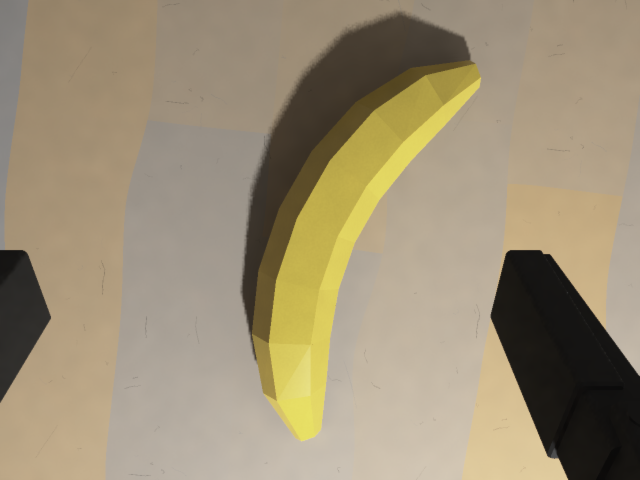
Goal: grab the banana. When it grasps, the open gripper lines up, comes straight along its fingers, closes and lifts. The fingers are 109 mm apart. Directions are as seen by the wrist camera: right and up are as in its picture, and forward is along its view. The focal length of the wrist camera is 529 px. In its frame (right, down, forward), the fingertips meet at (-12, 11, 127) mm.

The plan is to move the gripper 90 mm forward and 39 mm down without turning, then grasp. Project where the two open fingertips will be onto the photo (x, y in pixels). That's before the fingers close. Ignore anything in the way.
(158, 361) and (424, 360)

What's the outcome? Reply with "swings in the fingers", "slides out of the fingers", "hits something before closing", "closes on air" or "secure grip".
secure grip
